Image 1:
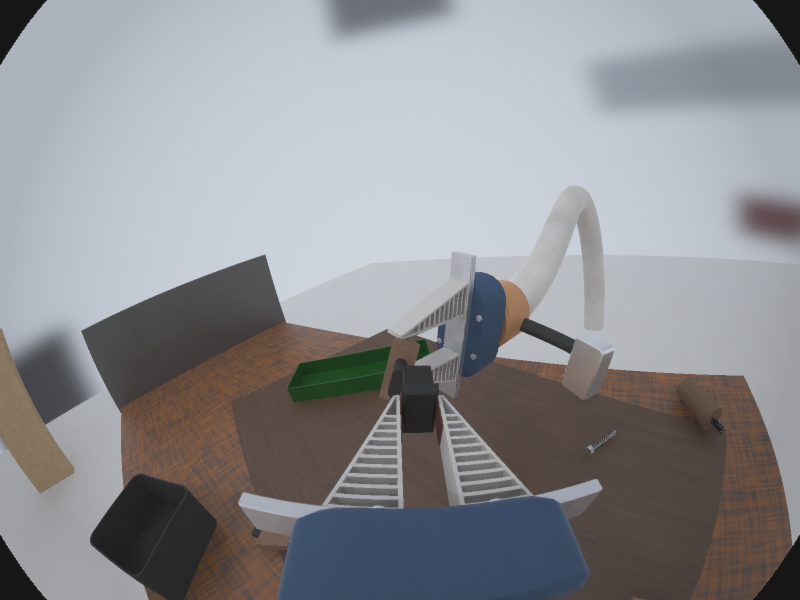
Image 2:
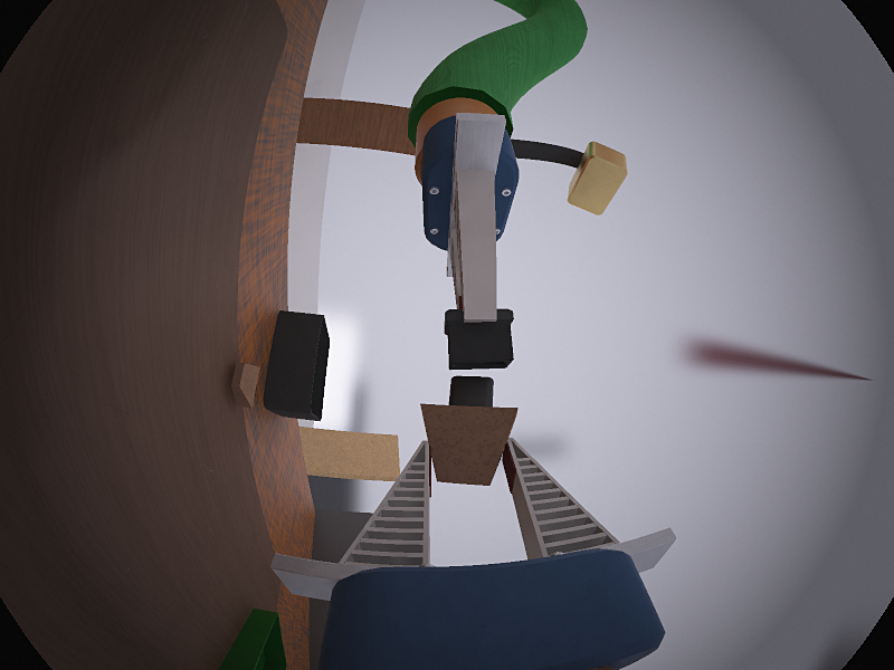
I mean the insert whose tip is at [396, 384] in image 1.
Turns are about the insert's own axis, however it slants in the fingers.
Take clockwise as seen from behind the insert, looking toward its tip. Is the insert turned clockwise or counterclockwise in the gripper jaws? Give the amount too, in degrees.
11 deg counterclockwise

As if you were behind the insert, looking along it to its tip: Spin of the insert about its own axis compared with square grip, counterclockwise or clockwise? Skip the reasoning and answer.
counterclockwise

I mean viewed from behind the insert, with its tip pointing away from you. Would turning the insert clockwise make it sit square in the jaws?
yes

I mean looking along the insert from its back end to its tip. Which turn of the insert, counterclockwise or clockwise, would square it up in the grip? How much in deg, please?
11 deg clockwise
